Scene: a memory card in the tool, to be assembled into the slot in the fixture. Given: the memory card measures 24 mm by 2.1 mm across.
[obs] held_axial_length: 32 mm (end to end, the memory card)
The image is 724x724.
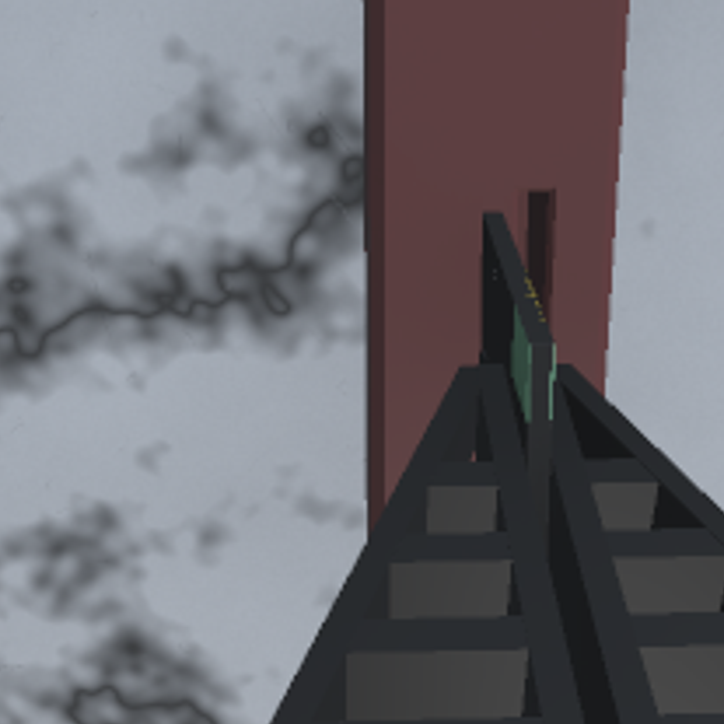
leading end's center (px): (489, 313)
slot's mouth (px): (530, 300)
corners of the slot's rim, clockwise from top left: (519, 193), (550, 192), (540, 400), (512, 401)
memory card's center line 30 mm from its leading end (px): (533, 464)

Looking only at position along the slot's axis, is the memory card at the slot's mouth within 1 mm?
yes
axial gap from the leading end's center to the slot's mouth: 0.0005 m
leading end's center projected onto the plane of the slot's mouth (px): (489, 311)

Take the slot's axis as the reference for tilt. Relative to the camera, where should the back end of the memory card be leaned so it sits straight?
Away from the camera

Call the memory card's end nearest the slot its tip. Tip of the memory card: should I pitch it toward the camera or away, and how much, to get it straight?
Toward, 2°
